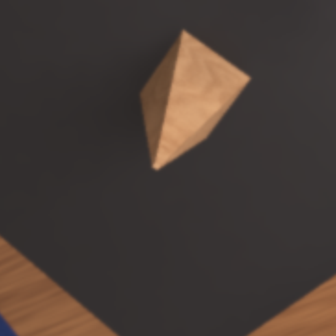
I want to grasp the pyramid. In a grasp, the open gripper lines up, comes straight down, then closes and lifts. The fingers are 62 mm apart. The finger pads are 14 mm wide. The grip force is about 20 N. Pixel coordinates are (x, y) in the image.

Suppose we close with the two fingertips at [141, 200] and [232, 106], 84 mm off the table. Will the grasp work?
Yes.
